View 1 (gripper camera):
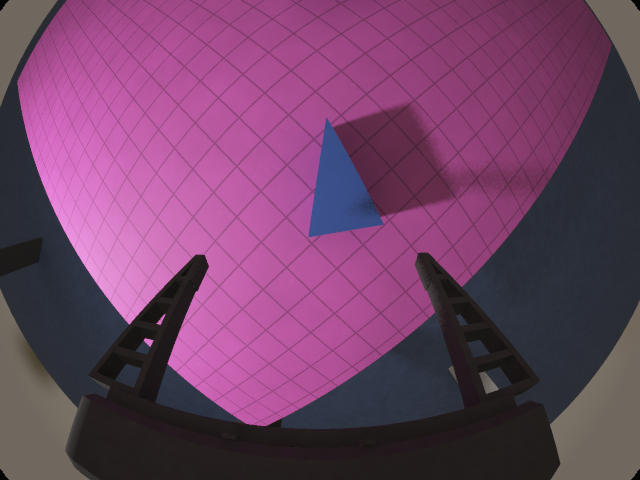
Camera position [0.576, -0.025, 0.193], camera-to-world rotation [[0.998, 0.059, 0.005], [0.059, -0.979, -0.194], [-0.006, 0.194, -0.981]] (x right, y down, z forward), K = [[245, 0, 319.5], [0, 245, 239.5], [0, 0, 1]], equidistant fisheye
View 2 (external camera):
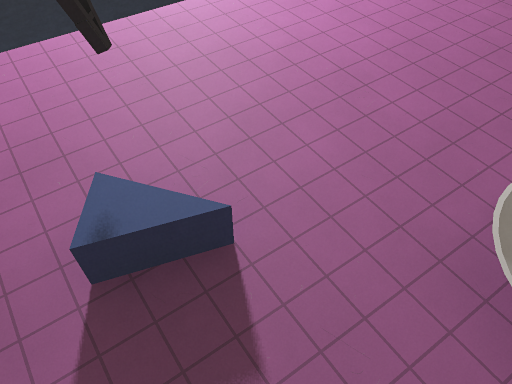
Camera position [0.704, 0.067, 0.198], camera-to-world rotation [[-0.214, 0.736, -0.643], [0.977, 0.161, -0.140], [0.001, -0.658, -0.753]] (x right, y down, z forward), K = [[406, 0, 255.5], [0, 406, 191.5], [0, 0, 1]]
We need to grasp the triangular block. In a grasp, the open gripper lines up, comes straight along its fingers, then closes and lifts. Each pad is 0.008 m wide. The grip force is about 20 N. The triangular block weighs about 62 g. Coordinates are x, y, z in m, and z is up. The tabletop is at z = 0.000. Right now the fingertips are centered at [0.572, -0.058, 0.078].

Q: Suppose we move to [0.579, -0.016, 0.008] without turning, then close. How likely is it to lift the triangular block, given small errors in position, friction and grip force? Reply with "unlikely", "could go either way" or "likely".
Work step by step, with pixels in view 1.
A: Open fingertips: [254, 183] and [396, 182]
Their height above the table: 0.008 m
Way in: clear.
The fingers overlap it by 0.031 m from their tips.
Width at the pads: 0.036 m
Once gripped, the pads press on it about 20° from head-on.
Weight: about 62 g
Center of mass: [338, 192]
The pads can hold that.
Answer: likely

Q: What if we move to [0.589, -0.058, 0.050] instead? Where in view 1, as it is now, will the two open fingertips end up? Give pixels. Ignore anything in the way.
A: [251, 250] and [424, 248]

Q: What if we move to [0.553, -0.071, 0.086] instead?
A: [173, 283] and [381, 286]
